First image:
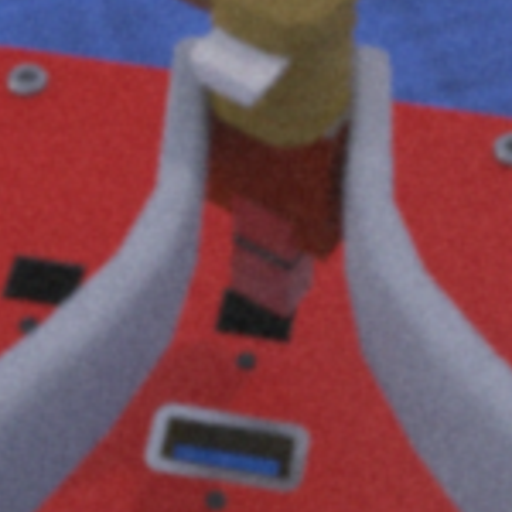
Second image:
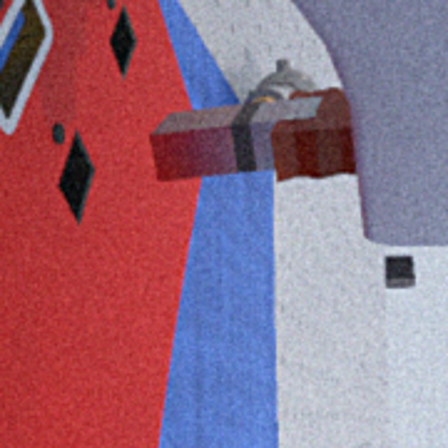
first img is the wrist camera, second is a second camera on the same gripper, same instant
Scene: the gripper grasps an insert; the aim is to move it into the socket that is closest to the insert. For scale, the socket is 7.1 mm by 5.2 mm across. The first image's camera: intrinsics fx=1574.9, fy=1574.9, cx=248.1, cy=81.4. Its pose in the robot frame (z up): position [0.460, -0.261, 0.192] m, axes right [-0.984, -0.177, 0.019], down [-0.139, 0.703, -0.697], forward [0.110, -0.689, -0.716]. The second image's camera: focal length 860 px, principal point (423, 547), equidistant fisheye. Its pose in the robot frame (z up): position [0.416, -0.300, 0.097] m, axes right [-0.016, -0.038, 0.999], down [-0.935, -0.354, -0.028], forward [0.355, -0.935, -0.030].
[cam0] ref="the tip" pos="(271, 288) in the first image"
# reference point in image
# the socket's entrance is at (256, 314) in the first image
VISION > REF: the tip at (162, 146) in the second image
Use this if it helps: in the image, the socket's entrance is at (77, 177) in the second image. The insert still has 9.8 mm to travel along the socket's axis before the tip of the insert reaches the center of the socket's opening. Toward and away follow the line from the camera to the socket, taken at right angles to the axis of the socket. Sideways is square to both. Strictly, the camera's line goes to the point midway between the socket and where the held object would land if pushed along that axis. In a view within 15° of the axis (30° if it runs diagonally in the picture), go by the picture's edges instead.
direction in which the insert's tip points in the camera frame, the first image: [-0.02, 0.70, 0.72]
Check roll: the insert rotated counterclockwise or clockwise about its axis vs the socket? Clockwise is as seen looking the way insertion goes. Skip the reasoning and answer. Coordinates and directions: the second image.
clockwise
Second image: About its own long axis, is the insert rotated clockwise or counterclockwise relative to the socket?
clockwise
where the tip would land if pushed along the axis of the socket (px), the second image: (58, 162)
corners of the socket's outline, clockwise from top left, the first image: (226, 288), (295, 299), (287, 341), (216, 330)
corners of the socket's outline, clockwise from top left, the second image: (76, 132), (94, 169), (79, 222), (59, 185)
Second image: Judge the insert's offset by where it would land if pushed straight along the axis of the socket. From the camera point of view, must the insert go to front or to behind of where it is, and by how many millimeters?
To behind, 3.9 mm
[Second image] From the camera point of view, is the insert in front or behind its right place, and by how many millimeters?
In front, 3.9 mm
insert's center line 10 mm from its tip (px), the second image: (276, 134)
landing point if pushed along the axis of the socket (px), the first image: (268, 349)
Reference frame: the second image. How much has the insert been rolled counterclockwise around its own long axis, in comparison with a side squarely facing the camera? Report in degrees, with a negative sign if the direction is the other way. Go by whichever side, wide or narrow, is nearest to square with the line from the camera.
17.3
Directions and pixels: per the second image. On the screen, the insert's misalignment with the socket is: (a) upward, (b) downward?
(a) upward
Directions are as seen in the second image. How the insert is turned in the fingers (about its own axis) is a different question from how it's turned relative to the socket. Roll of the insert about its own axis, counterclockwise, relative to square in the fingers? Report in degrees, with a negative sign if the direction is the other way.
-30.8
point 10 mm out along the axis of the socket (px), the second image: (178, 162)
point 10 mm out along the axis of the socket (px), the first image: (258, 252)
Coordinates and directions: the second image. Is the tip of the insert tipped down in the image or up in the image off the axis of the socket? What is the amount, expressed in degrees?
0.0°
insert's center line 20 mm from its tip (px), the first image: (278, 144)
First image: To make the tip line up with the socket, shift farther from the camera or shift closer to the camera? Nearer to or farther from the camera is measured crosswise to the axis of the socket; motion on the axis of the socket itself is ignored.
farther
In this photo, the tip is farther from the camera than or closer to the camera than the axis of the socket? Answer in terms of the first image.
closer
